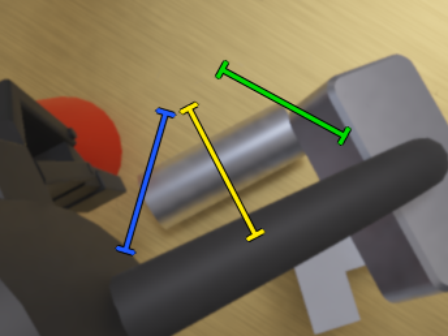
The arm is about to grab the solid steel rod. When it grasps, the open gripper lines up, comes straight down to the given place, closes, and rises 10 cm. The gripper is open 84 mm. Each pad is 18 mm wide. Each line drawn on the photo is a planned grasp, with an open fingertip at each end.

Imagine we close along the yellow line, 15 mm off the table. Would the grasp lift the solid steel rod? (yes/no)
yes
